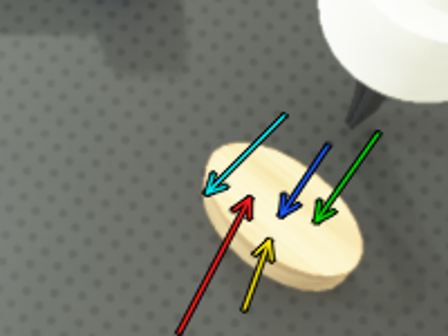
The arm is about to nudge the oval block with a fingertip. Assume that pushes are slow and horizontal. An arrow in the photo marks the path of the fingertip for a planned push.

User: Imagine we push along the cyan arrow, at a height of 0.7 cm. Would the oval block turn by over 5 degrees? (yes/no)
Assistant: yes
